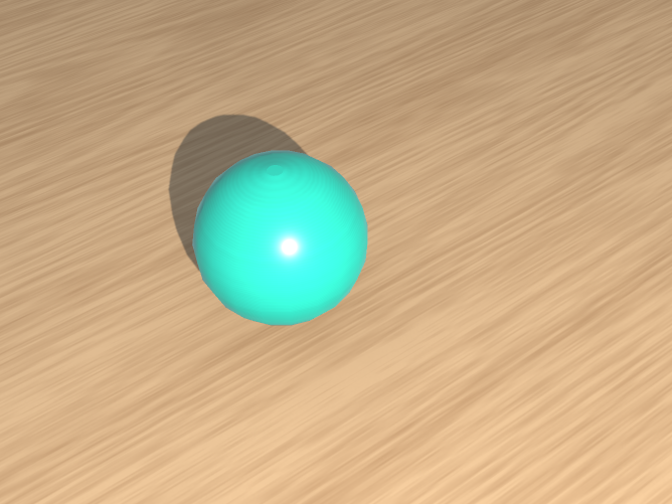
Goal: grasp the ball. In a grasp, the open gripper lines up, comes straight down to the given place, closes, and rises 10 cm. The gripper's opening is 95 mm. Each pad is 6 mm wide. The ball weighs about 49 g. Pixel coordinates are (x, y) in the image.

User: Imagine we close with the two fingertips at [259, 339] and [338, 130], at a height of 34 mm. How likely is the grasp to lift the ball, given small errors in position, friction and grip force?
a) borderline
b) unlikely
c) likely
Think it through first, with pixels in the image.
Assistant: Way in: clear.
The fingers overlap it by 20 mm from their tips.
Width at the pads: 49 mm
Once gripped, the pads press on it about 15° from head-on.
Weight: about 49 g
Center of mass: [281, 237], 7 mm horizontally from the middle of where it's gripped
The pads can hold that.
Answer: c
